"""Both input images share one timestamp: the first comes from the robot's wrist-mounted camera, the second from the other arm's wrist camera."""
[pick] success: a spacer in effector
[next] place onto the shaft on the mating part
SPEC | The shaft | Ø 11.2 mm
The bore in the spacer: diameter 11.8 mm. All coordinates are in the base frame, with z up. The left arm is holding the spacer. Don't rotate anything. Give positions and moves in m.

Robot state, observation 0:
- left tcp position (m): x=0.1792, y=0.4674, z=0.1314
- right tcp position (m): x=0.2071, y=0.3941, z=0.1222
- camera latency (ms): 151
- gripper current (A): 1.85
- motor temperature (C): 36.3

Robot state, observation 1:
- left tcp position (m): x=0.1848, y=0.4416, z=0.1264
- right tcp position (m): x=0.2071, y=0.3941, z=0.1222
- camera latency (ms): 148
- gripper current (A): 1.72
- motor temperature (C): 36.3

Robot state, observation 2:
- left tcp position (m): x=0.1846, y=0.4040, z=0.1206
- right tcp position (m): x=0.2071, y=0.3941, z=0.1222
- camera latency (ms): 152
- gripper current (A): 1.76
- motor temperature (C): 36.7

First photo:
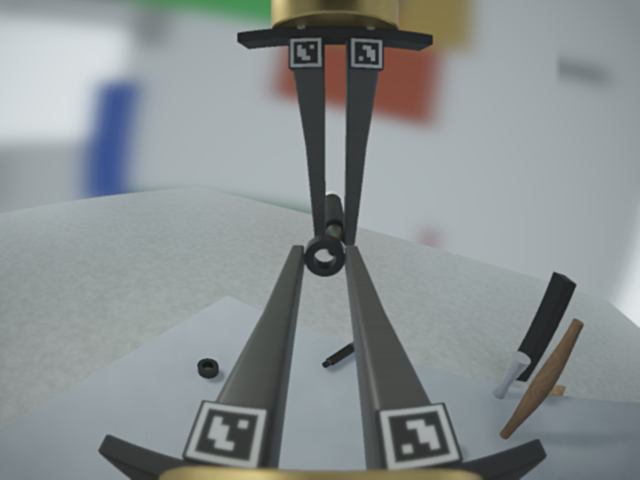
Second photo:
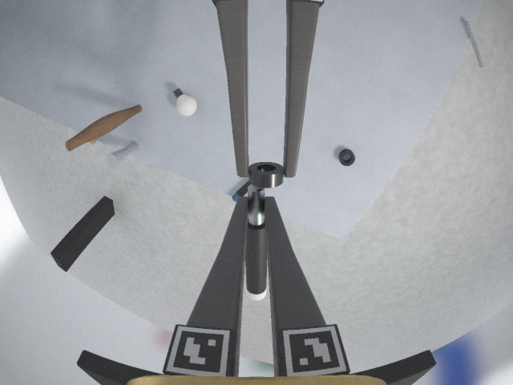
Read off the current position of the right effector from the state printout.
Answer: x=0.2071, y=0.3941, z=0.1222
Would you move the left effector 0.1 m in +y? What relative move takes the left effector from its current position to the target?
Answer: x=0.0000, y=0.1000, z=0.0000
